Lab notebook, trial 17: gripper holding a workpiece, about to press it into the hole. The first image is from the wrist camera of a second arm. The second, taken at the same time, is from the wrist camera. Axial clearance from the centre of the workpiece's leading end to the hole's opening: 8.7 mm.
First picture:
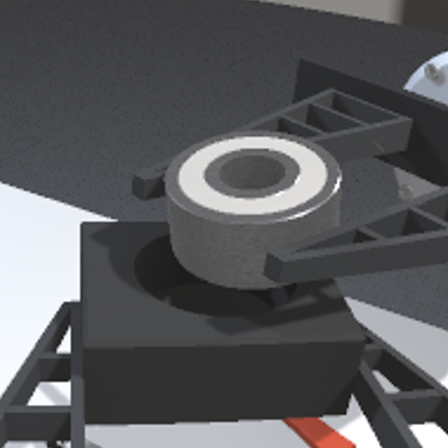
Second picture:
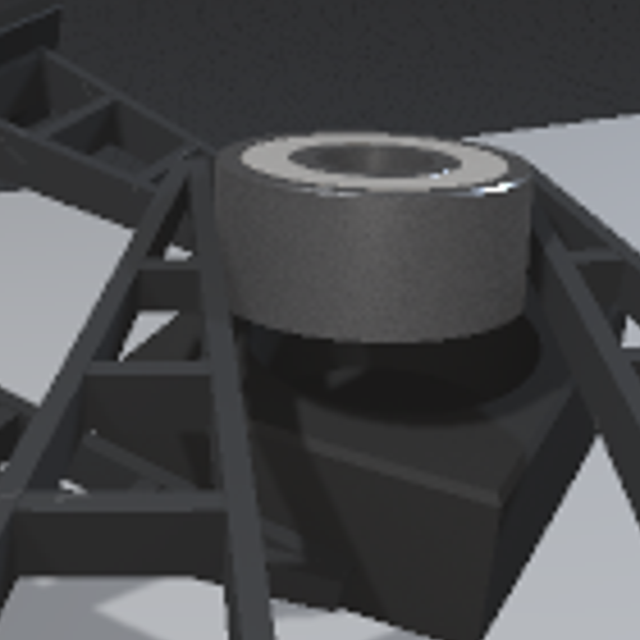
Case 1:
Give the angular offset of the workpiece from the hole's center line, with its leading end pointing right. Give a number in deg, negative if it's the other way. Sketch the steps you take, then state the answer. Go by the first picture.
Leading end at (254, 234)
10 mm back along its center line: (253, 193)
If it were straight, that would be at (260, 190)
The difference has a component of 6.8 px left
At about 5.0 px/mm, that's 6.8 / 5.0 = 1.4 mm
Its back end leans asin(1.4 / 10) = 8° that way, so its leading end points right
=> 8
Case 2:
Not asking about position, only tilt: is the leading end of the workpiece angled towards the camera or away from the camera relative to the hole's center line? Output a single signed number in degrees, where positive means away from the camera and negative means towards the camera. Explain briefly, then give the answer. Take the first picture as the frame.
If it were straight, the workpiece would be seen about 62° from end-on
It's seen about 54° from end-on
Its back end leans 62 - 54 = 8° towards the camera, so its leading end points away from the camera
=> 8
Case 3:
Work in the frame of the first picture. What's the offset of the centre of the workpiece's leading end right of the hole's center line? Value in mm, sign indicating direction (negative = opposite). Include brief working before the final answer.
Leading end at (254, 234), hole at (216, 268)
Gap along the axis ≈ 8.7 mm
Pushed straight in, it lands at (250, 270)
Its miss has a component of 33.8 px right
Scale that way ≈ 4.72 px/mm
Offset = 33.8 / 4.72 = 7.2 mm
=> 7.2
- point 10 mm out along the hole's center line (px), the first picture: (220, 227)
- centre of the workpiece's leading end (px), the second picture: (368, 292)
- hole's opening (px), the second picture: (394, 334)
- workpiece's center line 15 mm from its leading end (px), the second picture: (375, 159)
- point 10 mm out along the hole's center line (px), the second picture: (401, 258)
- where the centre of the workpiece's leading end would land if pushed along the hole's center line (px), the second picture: (362, 359)
